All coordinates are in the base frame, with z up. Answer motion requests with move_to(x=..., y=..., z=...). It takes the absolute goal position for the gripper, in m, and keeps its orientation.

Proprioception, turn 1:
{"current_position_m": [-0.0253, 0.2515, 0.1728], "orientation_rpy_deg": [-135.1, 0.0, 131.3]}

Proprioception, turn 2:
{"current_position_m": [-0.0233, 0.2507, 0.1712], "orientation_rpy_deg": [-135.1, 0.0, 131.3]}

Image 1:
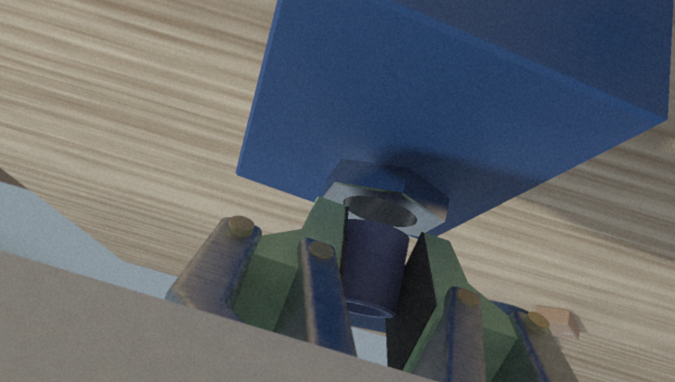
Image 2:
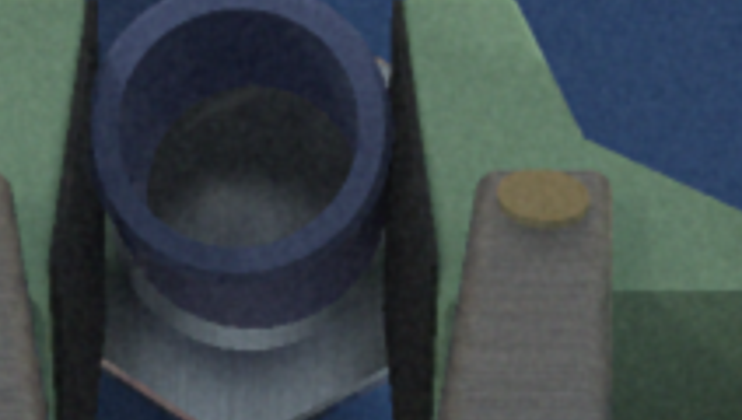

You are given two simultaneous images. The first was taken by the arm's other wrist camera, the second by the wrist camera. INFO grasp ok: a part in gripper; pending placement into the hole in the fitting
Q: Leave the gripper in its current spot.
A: move_to(x=-0.0233, y=0.2507, z=0.1712)
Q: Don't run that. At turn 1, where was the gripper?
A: [-0.0253, 0.2515, 0.1728]
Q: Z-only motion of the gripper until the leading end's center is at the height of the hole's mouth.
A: move_to(x=-0.0233, y=0.2507, z=0.1658)
